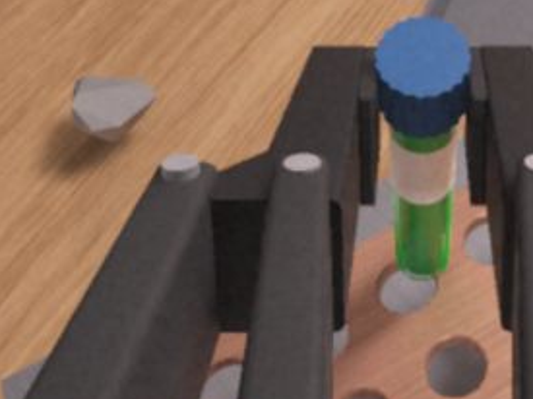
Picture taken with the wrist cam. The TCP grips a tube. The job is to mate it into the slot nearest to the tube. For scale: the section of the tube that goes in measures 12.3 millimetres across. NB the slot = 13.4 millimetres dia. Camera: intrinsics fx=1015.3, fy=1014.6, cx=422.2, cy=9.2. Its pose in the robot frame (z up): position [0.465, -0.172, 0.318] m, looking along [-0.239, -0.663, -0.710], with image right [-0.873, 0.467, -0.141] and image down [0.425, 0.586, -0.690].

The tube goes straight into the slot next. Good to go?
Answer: Not yet. Tilt the tube's top 5° to the left and 11° further from the camera, pivoting on its bottom. Move the tube 5 mm to the left and 4 mm nearer to the camera. Then slide it straight in.
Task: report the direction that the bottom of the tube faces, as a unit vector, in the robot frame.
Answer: [0.05, -0.21, -0.98]
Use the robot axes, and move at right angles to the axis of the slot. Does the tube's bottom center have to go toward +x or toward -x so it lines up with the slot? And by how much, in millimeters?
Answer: +x, 6 mm
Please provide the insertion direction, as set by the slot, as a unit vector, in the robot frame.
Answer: [0.00, 0.00, -1.00]
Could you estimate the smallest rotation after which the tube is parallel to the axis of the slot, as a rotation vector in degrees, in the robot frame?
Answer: [12, 3, 0]
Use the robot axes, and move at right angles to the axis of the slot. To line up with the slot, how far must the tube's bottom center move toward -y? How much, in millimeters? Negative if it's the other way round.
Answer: -3
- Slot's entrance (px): (406, 285)
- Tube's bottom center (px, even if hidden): (422, 256)
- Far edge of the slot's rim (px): (399, 260)
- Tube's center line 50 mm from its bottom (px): (422, 157)
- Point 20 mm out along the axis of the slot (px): (392, 238)
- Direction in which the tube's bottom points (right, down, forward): [0.00, 0.57, 0.82]
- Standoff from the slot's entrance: 3 mm
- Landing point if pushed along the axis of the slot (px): (424, 263)
